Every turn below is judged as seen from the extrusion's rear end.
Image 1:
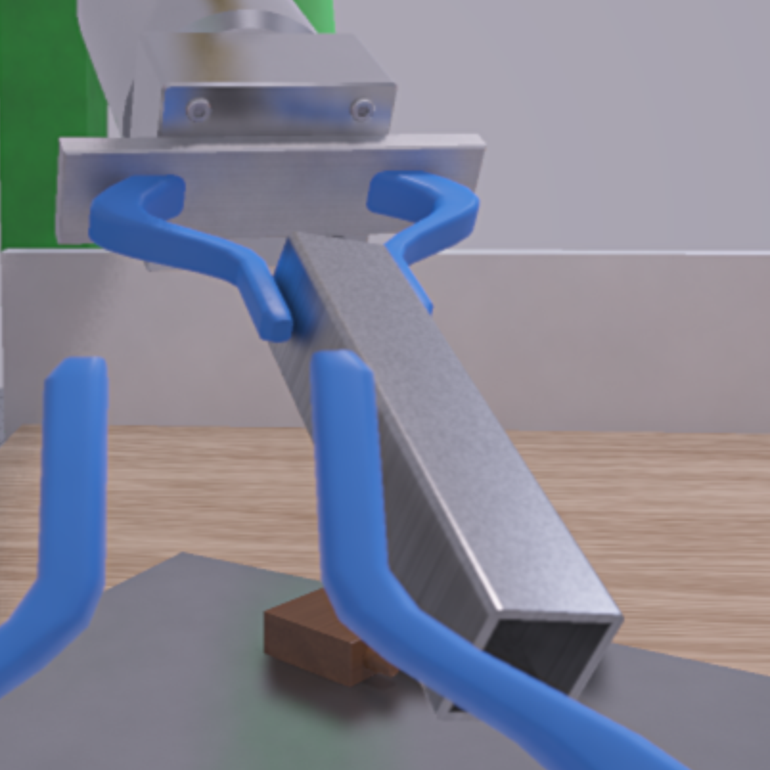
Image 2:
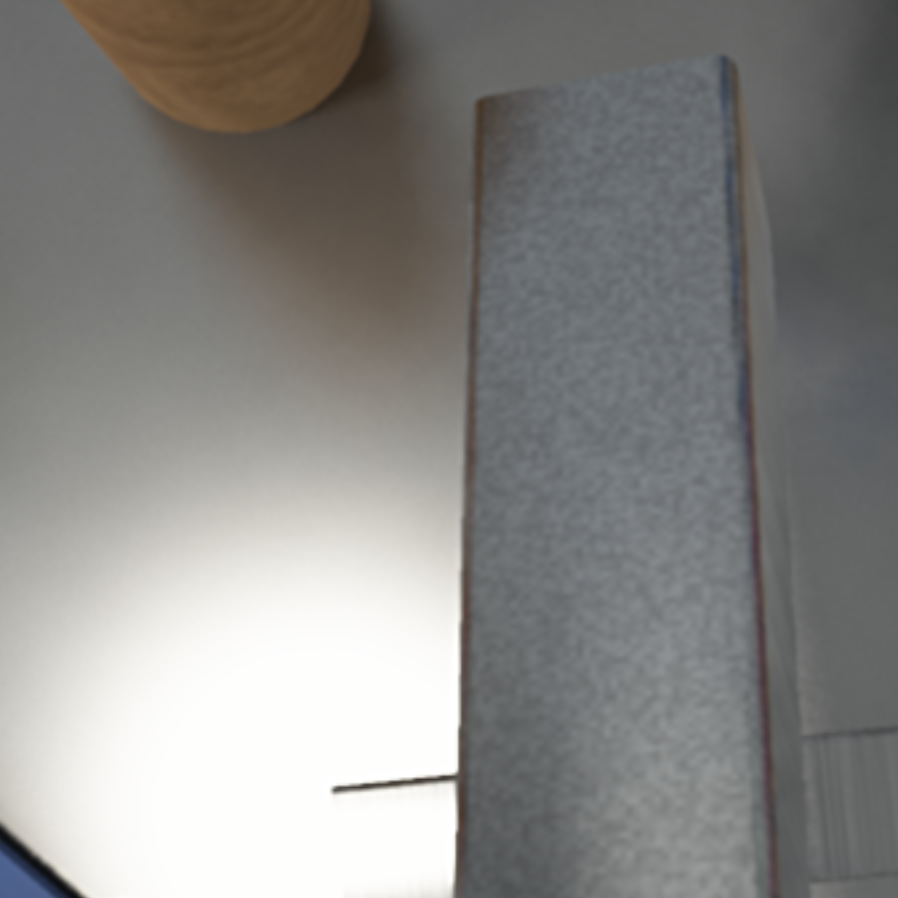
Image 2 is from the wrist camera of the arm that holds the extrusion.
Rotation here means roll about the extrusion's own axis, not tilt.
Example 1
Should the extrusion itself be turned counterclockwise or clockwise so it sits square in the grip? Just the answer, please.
clockwise

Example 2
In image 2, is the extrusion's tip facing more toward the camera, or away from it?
away
